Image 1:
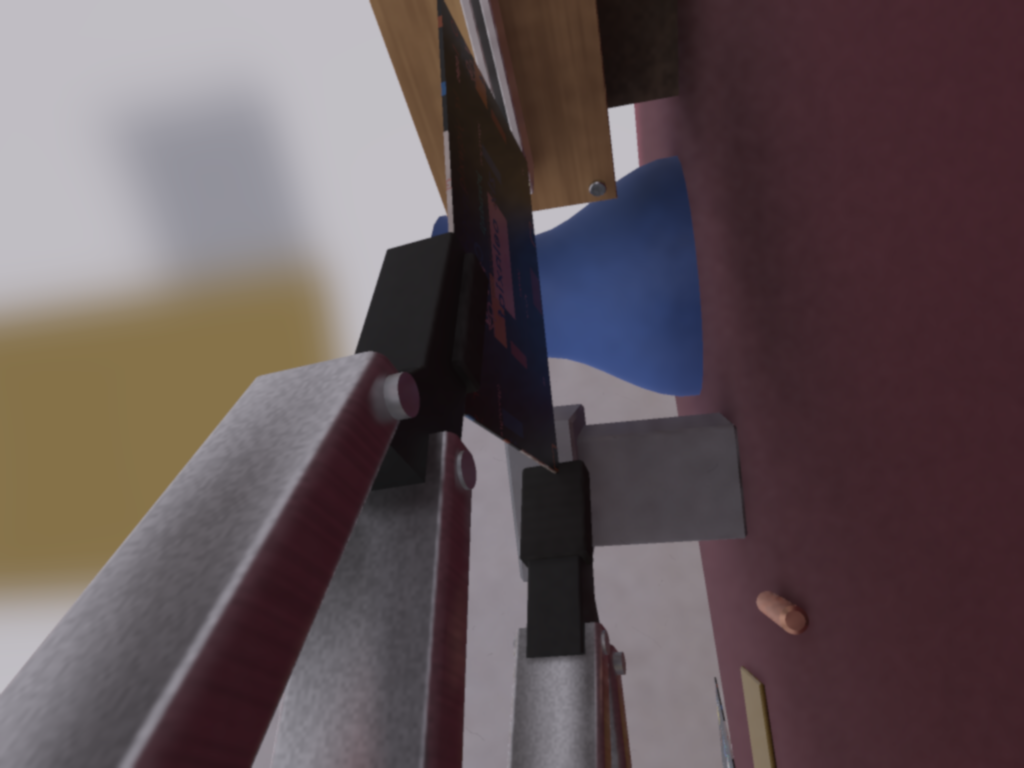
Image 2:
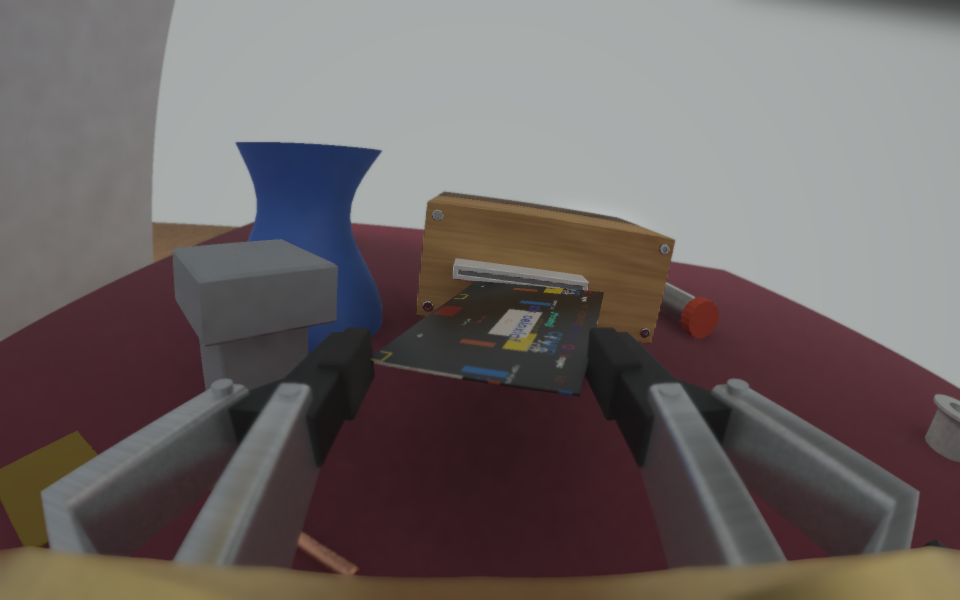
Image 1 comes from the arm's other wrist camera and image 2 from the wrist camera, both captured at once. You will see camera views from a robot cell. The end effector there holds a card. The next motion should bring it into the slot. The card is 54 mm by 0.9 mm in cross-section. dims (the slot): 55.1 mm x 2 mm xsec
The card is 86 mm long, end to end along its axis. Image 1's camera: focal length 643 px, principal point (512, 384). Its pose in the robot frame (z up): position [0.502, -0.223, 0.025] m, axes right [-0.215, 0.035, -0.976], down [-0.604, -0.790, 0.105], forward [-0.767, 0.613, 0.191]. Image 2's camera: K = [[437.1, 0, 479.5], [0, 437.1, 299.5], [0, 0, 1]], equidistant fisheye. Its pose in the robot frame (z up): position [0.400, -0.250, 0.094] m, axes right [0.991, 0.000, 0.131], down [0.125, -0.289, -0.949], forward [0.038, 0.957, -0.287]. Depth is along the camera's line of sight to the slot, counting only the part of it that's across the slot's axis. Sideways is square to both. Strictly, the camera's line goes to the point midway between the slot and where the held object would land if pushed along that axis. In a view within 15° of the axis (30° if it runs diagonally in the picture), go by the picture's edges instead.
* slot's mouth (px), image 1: (498, 96)
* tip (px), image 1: (489, 91)
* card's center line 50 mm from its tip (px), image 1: (505, 280)
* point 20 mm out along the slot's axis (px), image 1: (494, 141)
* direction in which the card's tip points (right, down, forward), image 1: [-0.08, -0.94, 0.34]
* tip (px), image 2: (538, 287)
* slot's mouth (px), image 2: (521, 280)
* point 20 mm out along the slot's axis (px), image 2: (526, 293)
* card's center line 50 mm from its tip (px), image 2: (505, 327)
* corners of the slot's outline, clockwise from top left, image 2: (459, 270), (582, 286), (581, 290), (458, 274)
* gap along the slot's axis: 8.8 mm
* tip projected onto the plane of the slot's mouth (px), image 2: (535, 281)
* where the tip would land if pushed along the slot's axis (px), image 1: (491, 72)
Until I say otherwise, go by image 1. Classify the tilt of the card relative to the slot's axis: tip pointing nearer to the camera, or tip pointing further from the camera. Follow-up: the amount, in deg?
nearer, 17°
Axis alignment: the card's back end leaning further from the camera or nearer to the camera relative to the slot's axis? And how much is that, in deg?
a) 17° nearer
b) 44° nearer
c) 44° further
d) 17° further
d
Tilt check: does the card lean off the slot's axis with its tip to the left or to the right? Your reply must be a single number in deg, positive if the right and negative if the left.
-8
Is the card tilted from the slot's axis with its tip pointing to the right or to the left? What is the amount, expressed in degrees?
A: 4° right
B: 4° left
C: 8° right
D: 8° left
D
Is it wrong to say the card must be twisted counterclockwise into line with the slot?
Yes
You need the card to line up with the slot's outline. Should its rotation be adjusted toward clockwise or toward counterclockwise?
It should be adjusted toward clockwise.
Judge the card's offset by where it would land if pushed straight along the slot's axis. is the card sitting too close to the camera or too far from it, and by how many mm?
too close to the camera, 5.7 mm
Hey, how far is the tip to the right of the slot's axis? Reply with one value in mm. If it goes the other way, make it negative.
-2.3
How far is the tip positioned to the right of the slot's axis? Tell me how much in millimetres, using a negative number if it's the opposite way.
-2.3
